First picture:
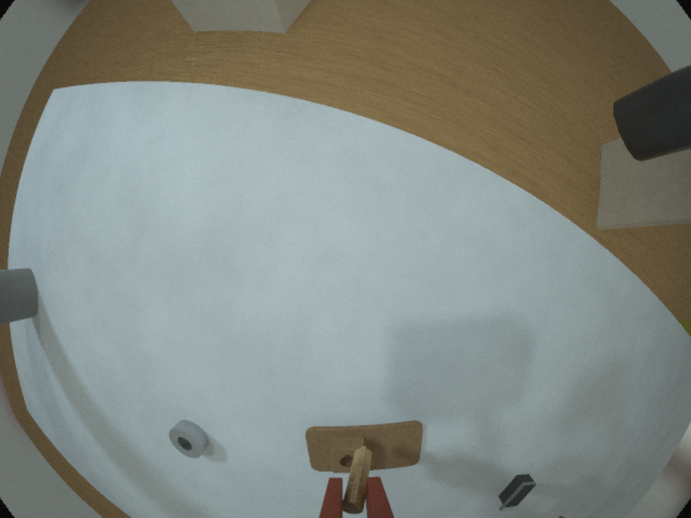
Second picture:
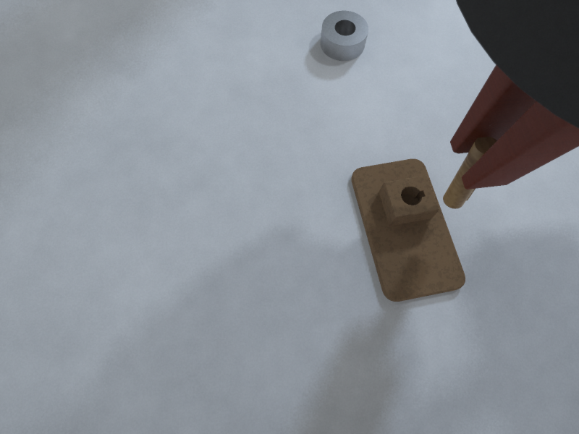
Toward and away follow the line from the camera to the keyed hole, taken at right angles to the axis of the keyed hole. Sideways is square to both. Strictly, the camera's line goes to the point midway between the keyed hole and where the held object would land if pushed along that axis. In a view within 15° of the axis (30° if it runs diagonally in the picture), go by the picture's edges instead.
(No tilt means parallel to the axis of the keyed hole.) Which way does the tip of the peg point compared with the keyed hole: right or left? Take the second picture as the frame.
Right
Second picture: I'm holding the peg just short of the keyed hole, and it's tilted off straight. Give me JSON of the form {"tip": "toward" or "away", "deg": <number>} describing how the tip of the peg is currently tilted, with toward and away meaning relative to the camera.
{"tip": "toward", "deg": 5.1}
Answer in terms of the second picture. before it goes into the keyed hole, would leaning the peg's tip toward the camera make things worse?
yes
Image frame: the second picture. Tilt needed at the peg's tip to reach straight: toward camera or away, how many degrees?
Away, 5.1°
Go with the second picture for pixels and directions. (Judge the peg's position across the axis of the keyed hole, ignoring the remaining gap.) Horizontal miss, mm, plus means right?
15.0 mm
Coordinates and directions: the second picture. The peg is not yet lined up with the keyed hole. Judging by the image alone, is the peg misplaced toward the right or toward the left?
Toward the right
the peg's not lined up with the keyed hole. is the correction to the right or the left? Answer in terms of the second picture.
to the left
